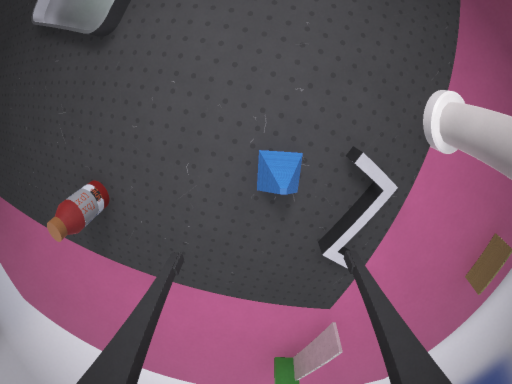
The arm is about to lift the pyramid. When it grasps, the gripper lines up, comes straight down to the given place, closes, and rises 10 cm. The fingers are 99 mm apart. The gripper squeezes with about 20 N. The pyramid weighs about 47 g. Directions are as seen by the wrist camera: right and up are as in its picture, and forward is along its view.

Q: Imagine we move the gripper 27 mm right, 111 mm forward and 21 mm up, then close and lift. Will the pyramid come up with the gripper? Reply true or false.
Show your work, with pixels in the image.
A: Open fingertips: [239, 209] and [327, 207]
Their height above the table: 36 mm
Way in: clear.
Between the pads: nothing. They close 15 mm to the side of it.
Answer: false

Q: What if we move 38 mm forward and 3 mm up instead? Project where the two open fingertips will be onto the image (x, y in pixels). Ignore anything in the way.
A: [198, 238] and [325, 237]

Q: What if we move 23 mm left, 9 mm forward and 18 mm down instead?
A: [159, 274] and [304, 278]

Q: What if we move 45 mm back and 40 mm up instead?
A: [143, 189] and [391, 186]

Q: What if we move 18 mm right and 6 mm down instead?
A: [211, 266] and [368, 260]

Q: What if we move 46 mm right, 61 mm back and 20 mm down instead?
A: [258, 355] and [459, 309]

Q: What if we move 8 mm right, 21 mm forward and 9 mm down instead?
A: [203, 259] and [341, 257]

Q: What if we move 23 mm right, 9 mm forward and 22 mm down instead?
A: [222, 284] and [364, 277]

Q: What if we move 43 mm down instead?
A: [189, 314] and [337, 314]
